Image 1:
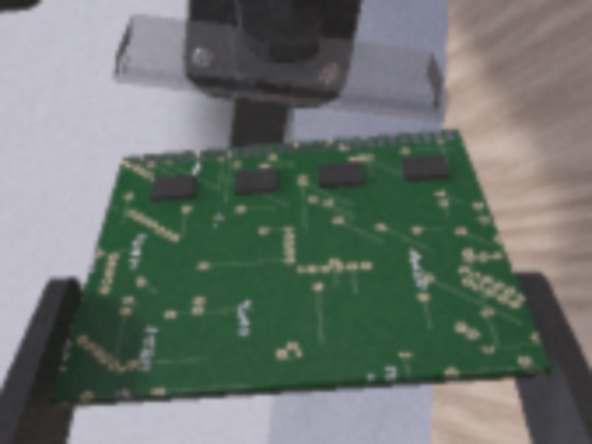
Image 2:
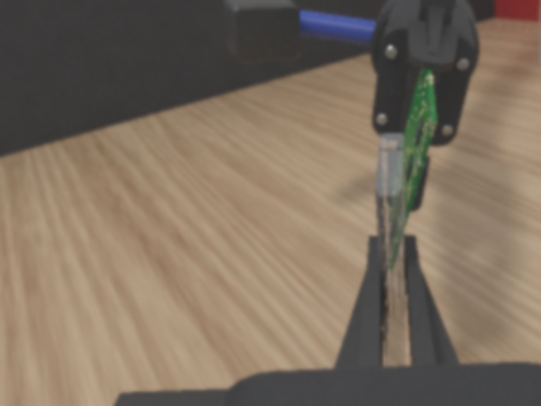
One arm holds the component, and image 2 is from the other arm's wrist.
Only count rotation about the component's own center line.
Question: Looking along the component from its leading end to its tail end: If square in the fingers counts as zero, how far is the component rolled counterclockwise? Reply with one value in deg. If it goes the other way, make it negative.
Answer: -4

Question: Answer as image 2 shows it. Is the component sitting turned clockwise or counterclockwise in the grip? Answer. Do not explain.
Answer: Clockwise

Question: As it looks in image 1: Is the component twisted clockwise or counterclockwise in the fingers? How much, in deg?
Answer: Counterclockwise, 4°

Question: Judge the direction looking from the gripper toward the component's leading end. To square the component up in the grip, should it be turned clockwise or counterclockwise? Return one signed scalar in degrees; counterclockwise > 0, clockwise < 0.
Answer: -4
